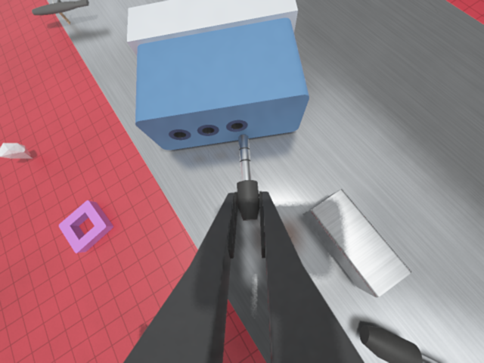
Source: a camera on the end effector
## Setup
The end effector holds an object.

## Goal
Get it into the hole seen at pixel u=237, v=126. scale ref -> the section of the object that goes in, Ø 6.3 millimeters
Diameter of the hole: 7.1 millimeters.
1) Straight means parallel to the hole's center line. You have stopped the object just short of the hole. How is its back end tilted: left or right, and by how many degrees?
Left, 2°
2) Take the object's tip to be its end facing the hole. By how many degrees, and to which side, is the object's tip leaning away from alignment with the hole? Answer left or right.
2 degrees, right
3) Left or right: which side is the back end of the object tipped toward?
Left
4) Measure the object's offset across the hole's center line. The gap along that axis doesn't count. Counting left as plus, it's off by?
-2.9 mm
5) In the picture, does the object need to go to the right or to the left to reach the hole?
It needs to go to the left.
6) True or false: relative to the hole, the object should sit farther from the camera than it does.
False
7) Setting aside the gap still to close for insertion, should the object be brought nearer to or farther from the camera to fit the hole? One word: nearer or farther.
nearer
